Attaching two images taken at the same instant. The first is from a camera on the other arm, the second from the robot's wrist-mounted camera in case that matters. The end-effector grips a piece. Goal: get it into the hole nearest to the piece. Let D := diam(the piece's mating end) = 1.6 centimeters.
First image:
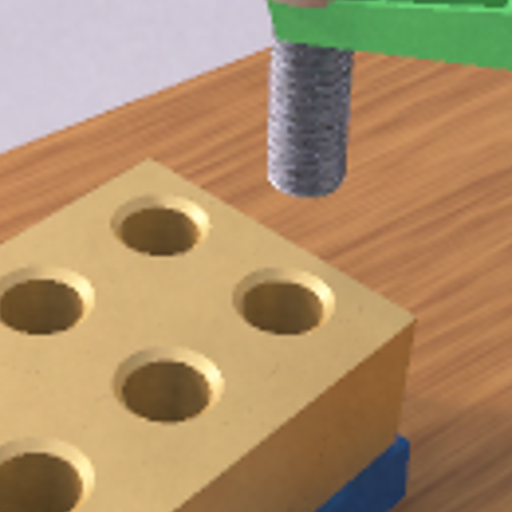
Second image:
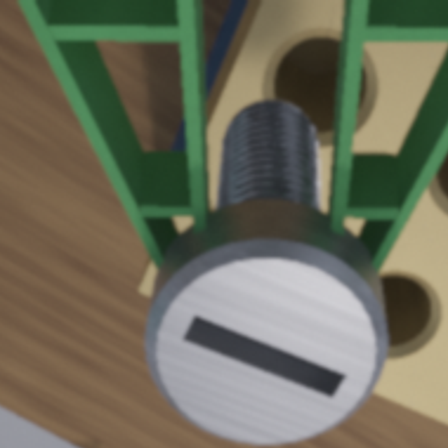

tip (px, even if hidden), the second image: (269, 145)
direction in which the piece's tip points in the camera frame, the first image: [-0.06, 0.76, 0.65]
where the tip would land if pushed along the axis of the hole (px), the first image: (294, 277)
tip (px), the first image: (306, 176)
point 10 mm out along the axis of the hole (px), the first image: (287, 263)
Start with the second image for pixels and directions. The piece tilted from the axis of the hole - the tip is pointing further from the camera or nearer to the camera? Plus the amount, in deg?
2° nearer
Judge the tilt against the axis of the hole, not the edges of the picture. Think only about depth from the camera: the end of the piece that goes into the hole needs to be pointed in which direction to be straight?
Away from the camera
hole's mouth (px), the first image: (283, 300)
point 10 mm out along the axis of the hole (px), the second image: (319, 110)
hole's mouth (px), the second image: (319, 90)
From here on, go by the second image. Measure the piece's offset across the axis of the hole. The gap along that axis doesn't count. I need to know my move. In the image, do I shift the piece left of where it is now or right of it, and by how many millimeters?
Right of it, 8 mm
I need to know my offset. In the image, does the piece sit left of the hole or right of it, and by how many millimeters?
Left of it, 8 mm
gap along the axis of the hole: 26 mm
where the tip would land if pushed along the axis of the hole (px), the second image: (276, 88)
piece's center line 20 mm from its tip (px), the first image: (310, 94)
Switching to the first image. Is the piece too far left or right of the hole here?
right
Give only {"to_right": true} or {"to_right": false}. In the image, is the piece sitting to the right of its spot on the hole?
{"to_right": true}
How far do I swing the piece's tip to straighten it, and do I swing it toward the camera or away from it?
2°, toward the camera
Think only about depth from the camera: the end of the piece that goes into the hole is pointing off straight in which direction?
Away from the camera
